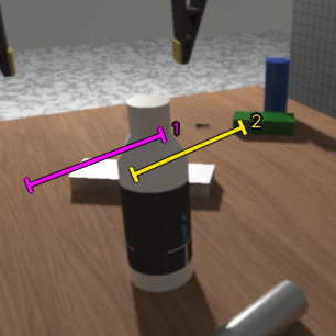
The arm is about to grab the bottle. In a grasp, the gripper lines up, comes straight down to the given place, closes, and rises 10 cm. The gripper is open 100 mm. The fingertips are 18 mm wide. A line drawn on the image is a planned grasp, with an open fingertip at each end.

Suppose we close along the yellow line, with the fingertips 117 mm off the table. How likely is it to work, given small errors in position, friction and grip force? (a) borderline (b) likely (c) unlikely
c
